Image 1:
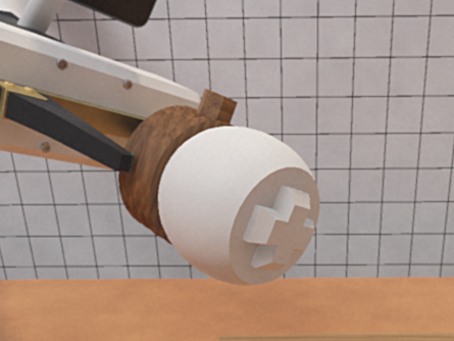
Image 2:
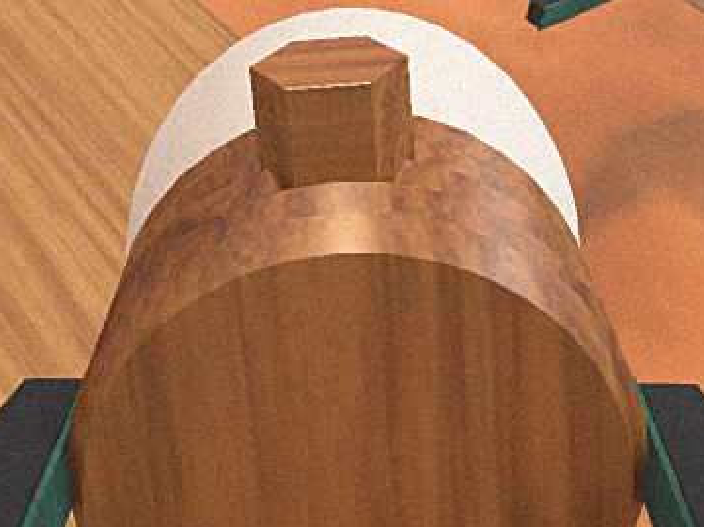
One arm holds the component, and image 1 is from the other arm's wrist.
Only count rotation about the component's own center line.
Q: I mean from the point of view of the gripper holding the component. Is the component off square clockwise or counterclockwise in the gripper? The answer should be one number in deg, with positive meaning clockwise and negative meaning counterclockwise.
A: -5

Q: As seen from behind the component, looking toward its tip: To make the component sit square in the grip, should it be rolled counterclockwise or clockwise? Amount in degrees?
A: 5° clockwise
